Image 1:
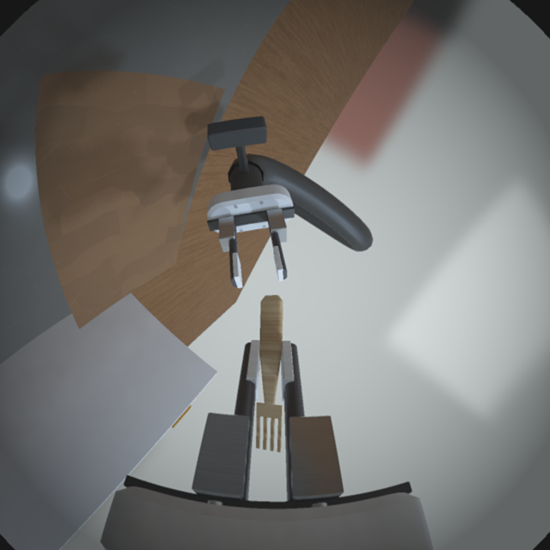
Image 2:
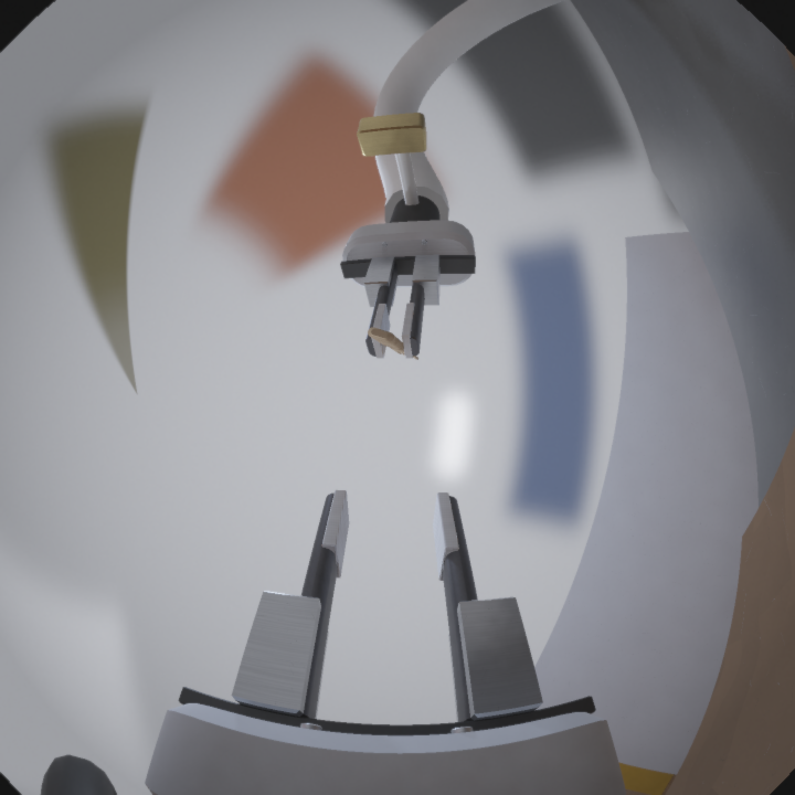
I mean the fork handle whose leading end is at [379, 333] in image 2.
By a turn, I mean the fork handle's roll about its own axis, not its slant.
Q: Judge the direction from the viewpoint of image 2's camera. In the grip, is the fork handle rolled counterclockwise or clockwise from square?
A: Clockwise

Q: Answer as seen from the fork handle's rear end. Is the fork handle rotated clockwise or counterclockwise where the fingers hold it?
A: Counterclockwise

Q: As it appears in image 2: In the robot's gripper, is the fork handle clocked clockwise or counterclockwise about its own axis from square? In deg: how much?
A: Clockwise, 18°
